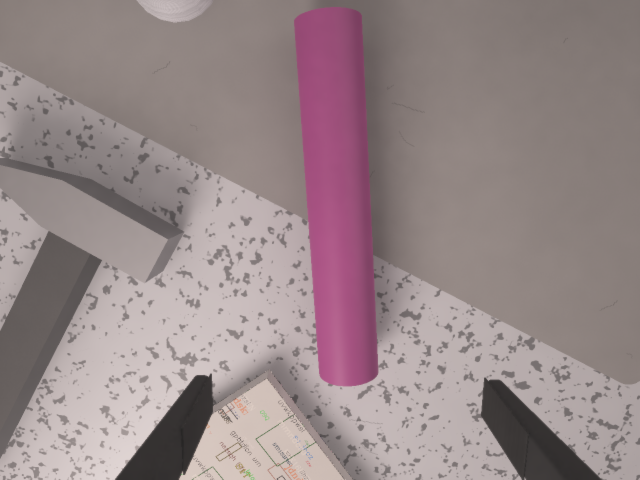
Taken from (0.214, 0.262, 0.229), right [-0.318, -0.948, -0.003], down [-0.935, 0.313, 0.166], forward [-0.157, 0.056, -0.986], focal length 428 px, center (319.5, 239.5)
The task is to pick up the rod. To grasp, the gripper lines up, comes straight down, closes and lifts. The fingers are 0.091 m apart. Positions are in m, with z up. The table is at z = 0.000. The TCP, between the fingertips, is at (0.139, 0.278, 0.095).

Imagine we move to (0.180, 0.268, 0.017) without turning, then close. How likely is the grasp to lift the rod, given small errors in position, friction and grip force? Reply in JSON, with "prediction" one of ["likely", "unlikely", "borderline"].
{"prediction": "likely"}

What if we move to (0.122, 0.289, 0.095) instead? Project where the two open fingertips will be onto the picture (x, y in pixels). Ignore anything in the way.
(198, 447) and (462, 451)

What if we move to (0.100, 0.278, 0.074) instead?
(261, 451) and (487, 454)

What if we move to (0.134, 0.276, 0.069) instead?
(237, 368) and (465, 372)

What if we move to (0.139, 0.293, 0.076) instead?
(188, 378) and (425, 382)

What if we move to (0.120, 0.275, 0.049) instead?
(257, 374) and (459, 378)

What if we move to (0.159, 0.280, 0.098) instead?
(180, 344) and (460, 349)

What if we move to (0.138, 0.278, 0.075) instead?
(227, 368) and (463, 372)

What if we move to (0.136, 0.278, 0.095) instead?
(215, 400) and (484, 404)
